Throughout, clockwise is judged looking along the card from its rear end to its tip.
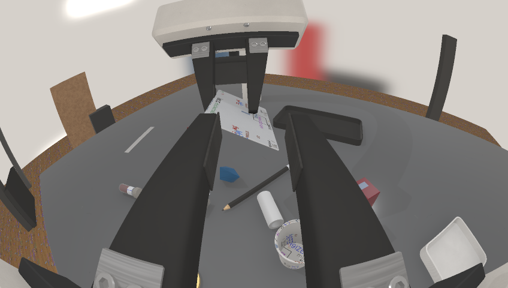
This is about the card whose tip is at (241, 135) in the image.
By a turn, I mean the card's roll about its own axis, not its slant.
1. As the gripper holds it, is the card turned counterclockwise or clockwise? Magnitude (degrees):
28° counterclockwise
